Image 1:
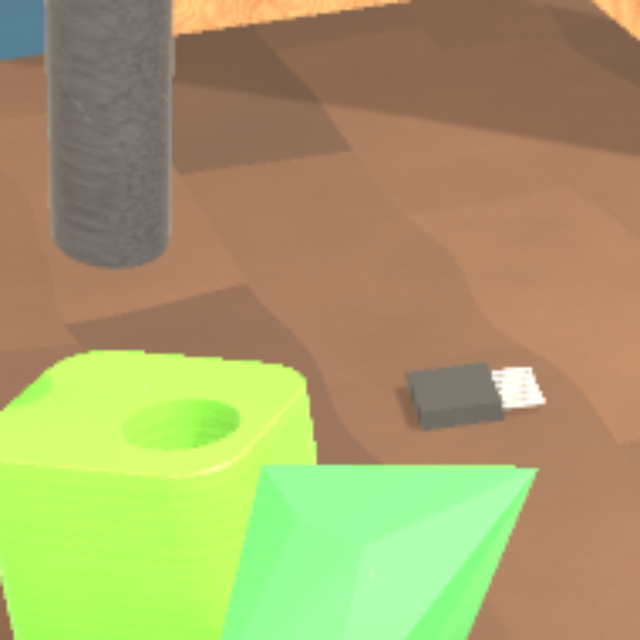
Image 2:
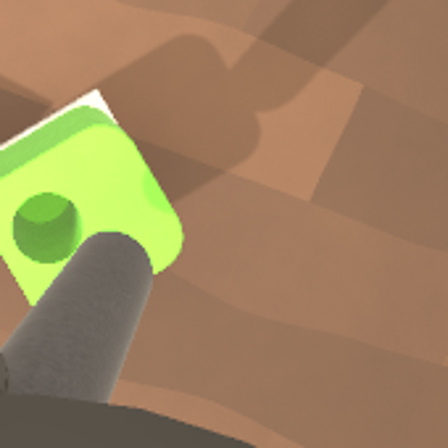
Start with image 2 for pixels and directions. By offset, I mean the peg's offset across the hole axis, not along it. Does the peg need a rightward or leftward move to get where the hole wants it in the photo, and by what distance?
Leftward, 13.6 mm
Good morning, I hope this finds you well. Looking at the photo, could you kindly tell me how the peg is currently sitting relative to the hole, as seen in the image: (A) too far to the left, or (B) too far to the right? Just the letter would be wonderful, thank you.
B
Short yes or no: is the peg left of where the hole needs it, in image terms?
No
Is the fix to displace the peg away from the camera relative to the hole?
No
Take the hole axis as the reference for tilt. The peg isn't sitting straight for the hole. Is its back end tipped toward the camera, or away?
Toward
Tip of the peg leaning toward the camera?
No
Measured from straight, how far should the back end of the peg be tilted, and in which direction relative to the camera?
7°, away from the camera
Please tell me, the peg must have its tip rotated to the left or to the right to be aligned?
To the left.
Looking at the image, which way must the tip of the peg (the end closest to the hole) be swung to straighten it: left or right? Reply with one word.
left
